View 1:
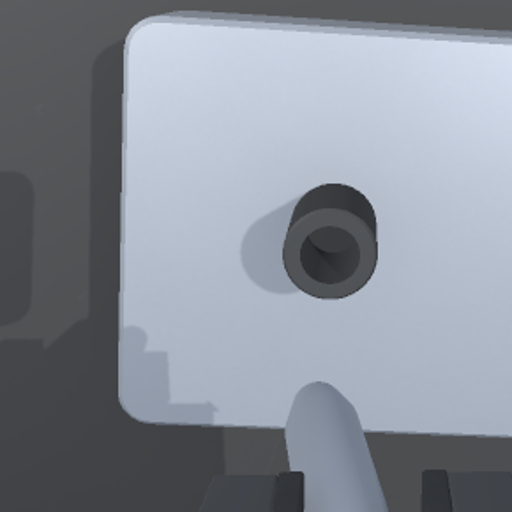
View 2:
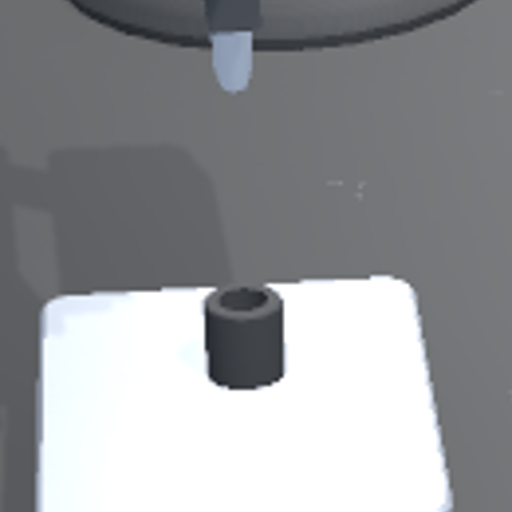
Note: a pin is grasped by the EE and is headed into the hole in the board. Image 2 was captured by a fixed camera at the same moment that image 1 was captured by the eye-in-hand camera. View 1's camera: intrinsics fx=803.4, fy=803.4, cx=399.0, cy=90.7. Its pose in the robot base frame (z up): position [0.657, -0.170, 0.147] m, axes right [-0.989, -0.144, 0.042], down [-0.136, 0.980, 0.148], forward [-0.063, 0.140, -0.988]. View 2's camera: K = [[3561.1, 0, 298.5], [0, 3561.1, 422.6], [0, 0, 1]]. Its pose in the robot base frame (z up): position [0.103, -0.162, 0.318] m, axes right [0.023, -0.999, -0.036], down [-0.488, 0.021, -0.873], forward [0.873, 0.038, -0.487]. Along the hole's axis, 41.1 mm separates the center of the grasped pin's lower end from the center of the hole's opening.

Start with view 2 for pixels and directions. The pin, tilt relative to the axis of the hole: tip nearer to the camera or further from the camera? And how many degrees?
10.7 degrees further
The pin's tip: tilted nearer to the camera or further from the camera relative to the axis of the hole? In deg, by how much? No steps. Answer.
10.7 degrees further
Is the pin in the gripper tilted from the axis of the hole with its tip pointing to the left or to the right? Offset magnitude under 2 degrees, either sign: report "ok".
ok
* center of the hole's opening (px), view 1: (330,255)
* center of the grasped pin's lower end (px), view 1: (316,403)
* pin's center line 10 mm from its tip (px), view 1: (332,468)
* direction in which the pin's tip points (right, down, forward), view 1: [-0.23, -0.17, 0.96]
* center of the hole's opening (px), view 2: (242,299)
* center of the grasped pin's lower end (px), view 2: (234,84)
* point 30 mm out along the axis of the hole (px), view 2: (235,143)
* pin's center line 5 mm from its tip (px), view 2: (232,59)
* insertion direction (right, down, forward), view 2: [0.04, 0.87, 0.49]
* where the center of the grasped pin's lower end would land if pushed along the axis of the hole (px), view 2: (244,300)
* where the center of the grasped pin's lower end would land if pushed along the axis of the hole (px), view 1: (333,253)
